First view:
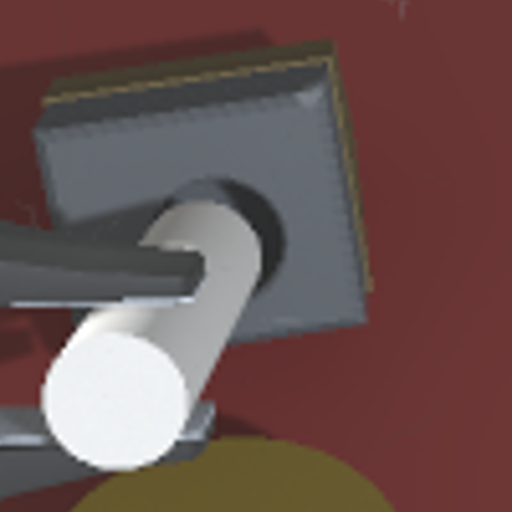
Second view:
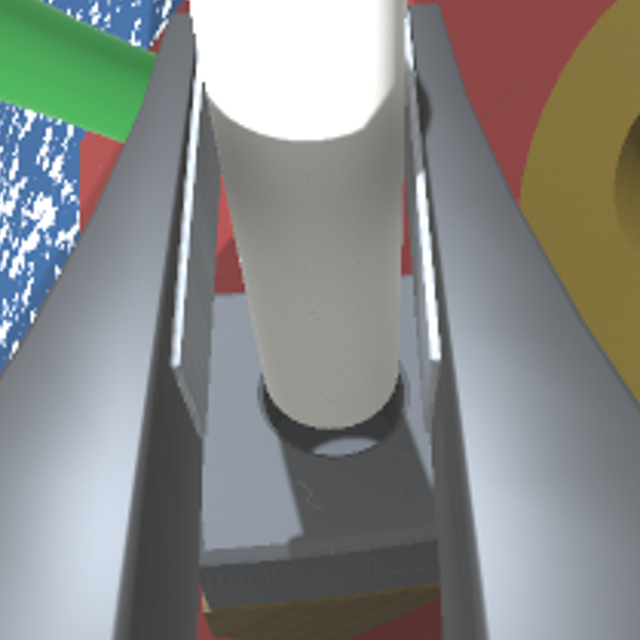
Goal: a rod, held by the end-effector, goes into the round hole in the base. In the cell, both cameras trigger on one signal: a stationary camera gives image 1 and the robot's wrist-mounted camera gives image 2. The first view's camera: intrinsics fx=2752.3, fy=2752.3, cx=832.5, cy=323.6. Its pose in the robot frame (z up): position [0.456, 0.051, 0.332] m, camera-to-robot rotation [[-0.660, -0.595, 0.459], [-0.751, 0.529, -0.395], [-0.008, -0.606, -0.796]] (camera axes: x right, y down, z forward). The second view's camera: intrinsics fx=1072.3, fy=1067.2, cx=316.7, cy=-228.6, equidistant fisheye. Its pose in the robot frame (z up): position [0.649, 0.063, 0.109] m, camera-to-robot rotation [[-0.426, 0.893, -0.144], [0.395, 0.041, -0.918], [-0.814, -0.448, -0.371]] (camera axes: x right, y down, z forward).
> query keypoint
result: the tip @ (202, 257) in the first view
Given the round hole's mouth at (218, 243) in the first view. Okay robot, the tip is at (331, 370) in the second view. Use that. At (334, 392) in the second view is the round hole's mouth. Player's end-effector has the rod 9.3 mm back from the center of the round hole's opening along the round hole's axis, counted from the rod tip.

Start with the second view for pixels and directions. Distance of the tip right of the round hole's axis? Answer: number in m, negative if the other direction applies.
-0.0004

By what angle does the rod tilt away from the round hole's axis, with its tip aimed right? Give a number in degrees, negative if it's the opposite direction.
2

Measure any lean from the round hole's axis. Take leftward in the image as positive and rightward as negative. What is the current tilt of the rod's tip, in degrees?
-2°

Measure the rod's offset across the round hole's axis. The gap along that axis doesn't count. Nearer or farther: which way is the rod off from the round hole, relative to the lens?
Nearer

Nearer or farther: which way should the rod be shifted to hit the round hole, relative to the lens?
Farther

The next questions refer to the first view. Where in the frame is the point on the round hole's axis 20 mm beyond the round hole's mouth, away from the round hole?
(209, 281)

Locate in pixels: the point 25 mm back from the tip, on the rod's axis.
(176, 301)

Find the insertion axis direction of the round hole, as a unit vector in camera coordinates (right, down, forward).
[-0.15, -0.29, 0.95]

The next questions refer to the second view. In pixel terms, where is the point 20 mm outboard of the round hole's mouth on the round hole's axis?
(335, 315)

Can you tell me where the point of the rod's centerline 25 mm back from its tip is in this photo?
(322, 273)

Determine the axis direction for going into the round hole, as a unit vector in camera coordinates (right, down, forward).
[0.01, 0.87, 0.49]

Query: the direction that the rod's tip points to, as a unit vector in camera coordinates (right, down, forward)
[0.05, 0.83, 0.55]

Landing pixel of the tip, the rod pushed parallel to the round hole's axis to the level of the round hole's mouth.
(330, 402)

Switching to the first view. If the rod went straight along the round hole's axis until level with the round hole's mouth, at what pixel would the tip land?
(206, 240)
